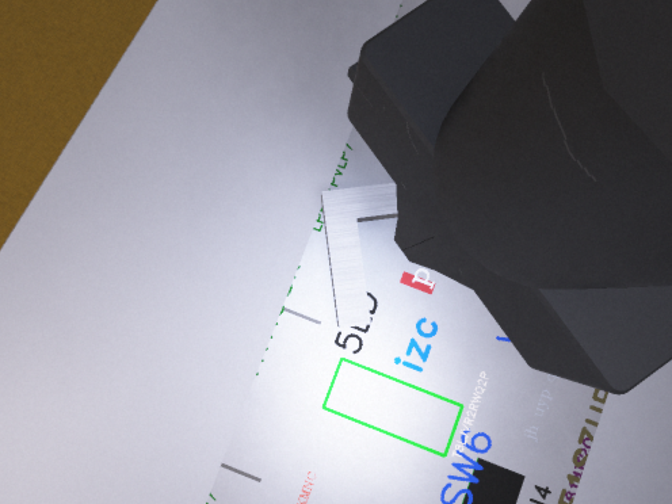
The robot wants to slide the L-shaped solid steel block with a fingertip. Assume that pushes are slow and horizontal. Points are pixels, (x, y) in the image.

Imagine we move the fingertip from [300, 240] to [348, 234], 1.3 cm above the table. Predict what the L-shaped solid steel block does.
It slides along with almost no turn.
